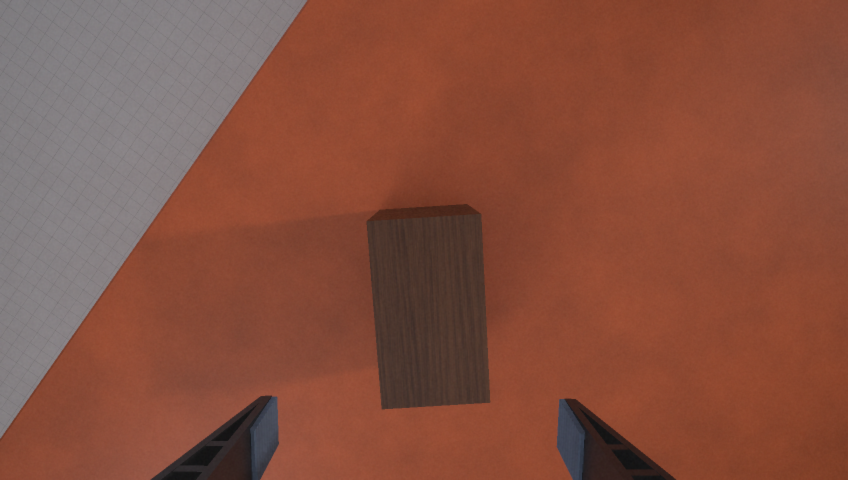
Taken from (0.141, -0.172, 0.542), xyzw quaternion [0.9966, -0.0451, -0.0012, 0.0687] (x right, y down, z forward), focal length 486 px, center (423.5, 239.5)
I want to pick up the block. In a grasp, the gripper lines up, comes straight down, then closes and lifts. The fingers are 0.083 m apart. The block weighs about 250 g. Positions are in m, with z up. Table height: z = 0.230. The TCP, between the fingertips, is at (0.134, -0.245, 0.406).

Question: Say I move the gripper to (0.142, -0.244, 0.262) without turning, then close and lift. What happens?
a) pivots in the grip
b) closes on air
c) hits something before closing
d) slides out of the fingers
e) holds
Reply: e
